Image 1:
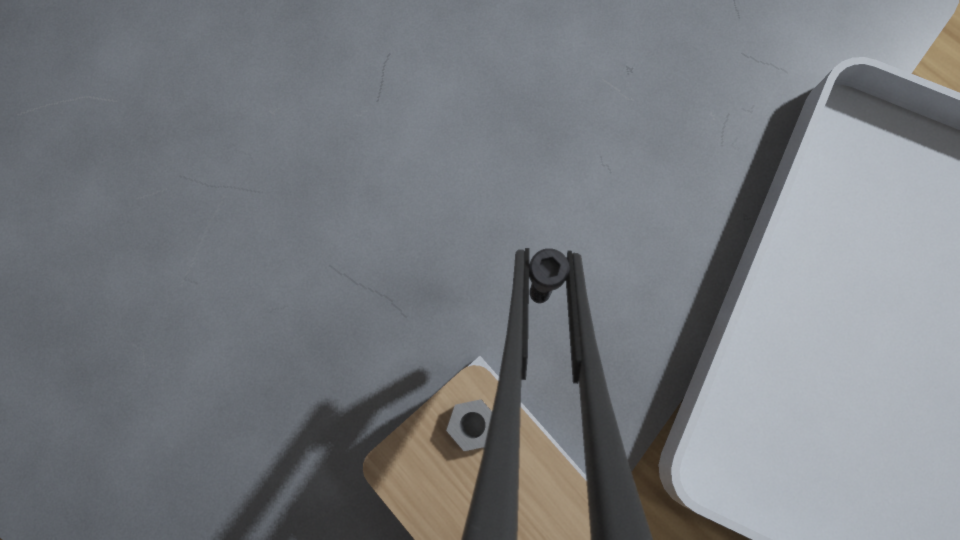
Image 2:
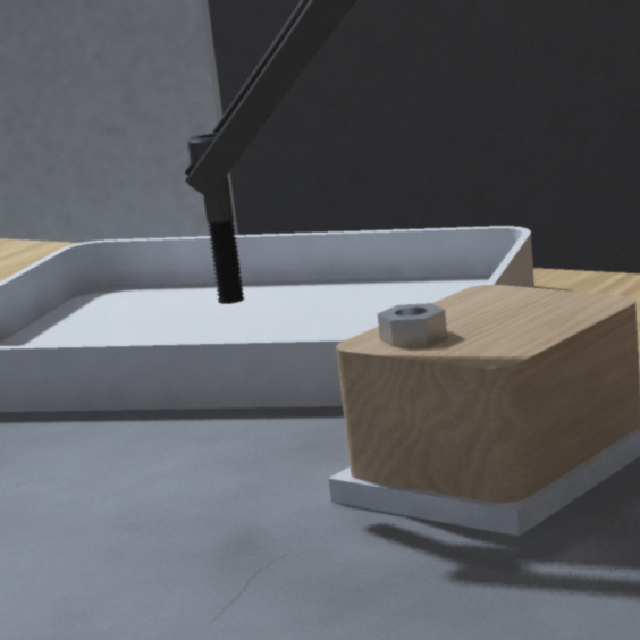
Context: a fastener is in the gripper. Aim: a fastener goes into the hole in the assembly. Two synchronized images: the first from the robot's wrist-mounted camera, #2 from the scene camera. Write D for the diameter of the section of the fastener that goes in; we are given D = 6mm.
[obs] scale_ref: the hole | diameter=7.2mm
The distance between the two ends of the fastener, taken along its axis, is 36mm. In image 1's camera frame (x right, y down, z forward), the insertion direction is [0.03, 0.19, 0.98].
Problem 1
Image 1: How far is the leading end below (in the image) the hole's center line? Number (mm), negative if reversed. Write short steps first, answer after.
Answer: Leading end at (539, 293), hole at (472, 425)
Gap along the axis ≈ 3.0 mm
Pushed straight in, it lands at (539, 294)
Its miss has a component of 130.0 px up in the image
Scale that way ≈ 3.59 px/mm
Offset = 130.0 / 3.59 = 36.2 mm
So: -36.2
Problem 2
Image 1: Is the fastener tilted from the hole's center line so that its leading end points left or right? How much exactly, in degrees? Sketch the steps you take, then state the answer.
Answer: Leading end at (539, 293)
30 mm back along its center line: (547, 272)
If it were straight, that would be at (546, 273)
The difference has a component of 0.9 px right
At about 4.18 px/mm, that's 0.9 / 4.18 = 0.2 mm
Its rear end leans asin(0.2 / 30) = 0° that way
So: 0°
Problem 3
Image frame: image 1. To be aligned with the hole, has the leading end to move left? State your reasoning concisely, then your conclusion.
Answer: Leading end at (539, 293), hole at (472, 425)
Gap along the axis ≈ 3.0 mm
Pushed straight in, it lands at (539, 294)
Its miss has a component of 67.5 px right
Scale that way ≈ 3.57 px/mm
Offset = 67.5 / 3.57 = 18.9 mm
So: yes
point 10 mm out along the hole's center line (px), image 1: (471, 425)
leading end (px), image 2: (231, 301)
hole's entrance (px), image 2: (411, 311)
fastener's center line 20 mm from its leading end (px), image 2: (219, 211)
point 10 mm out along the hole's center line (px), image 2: (406, 266)
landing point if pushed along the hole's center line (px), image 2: (233, 314)
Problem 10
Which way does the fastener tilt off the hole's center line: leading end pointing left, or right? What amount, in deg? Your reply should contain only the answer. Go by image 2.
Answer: 0°
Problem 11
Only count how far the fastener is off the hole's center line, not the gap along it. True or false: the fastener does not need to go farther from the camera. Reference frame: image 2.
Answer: True
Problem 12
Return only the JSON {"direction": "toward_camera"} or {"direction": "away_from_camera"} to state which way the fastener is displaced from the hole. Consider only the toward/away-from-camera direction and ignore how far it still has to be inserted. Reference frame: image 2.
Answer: {"direction": "away_from_camera"}
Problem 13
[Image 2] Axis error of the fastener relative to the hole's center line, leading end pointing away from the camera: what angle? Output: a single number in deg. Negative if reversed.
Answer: 0
